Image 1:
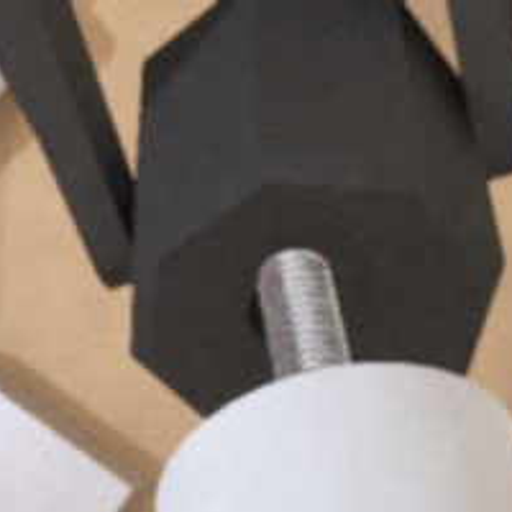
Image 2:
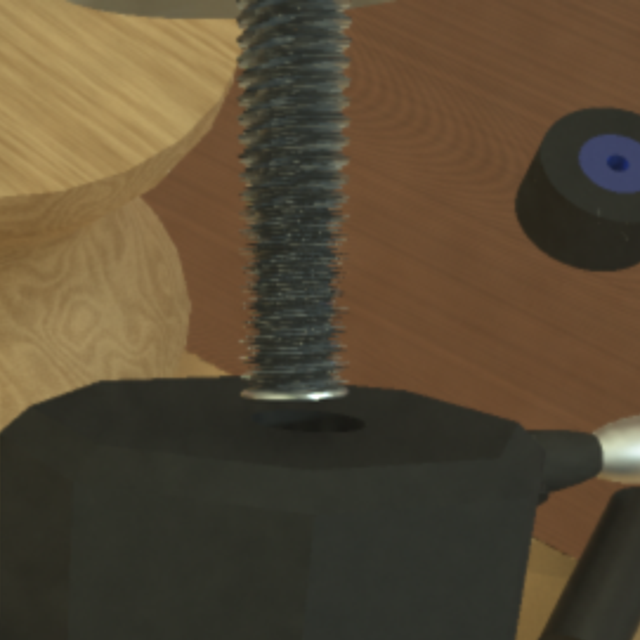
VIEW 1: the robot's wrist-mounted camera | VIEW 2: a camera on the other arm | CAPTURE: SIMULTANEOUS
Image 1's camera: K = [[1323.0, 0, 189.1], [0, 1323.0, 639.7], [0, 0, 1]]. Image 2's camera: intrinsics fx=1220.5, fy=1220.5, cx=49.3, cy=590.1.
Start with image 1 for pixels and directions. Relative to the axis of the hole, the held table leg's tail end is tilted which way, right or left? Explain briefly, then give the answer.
Tip at [292, 275]
20 mm back along its center line: [333, 467]
If it were straight, that would be at [306, 455]
The difference has a component of 25.9 px right
At about 13.75 px/mm, that's 25.9 / 13.75 = 1.9 mm
Its tail end leans asin(1.9 / 20) = 5° that way, so its tip points left
=> right
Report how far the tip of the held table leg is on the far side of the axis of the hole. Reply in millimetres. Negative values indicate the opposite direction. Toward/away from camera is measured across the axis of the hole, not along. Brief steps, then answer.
Image 1: tip at [292, 275], hole at [286, 314]
Image 2: tip at [294, 397], hole at [307, 420]
Let g be the gap along the axis, d the offset away from image 1's camera, and s the offset to the right in image 1
s ≈ 0.8 mm
In image 1 it looks -3.0 mm out along the axis: 0.65 g + 0.76 d = -3.0
In image 2 it looks 1.2 mm out along the axis: 0.98 g + 0.18 d = 1.2
Solving: g = 2.3 mm, d = -5.9 mm
=> -5.9
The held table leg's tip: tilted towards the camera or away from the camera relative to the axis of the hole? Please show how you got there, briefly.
Tip at [292, 275]
20 mm back along its center line: [333, 467]
If it were straight, that would be at [306, 455]
The difference has a component of 16.4 px away from the camera
At about 9.4 px/mm, that's 16.4 / 9.4 = 1.7 mm
Its tail end leans asin(1.7 / 20) = 5° that way, so its tip points towards the camera
=> towards
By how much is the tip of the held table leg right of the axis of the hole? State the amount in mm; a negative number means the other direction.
0.8
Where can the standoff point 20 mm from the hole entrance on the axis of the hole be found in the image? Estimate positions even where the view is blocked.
[298, 487]
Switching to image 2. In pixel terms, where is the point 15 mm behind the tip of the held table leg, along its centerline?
[293, 108]
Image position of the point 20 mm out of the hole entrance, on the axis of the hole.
[342, 58]
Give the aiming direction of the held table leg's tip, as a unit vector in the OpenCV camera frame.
[0.05, 0.97, 0.22]
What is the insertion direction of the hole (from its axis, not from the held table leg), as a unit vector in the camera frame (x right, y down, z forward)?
[-0.03, 0.94, 0.33]
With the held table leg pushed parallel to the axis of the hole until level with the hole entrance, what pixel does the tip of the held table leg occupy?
[290, 439]
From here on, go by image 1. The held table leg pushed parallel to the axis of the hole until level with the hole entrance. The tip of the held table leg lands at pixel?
[291, 256]
